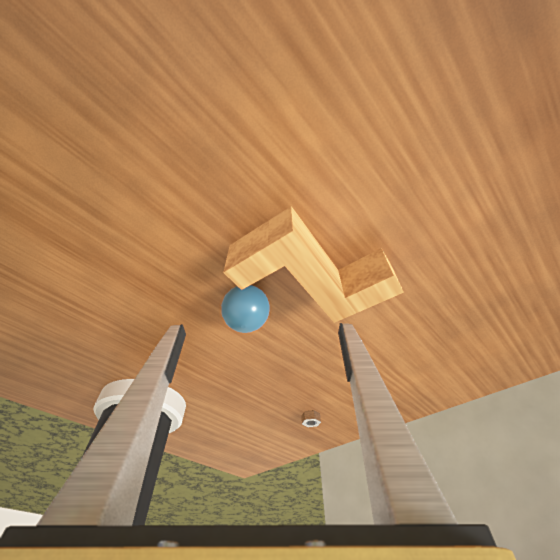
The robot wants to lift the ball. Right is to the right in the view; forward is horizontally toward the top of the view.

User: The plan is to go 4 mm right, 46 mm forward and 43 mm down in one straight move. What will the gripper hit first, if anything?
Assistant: Nothing
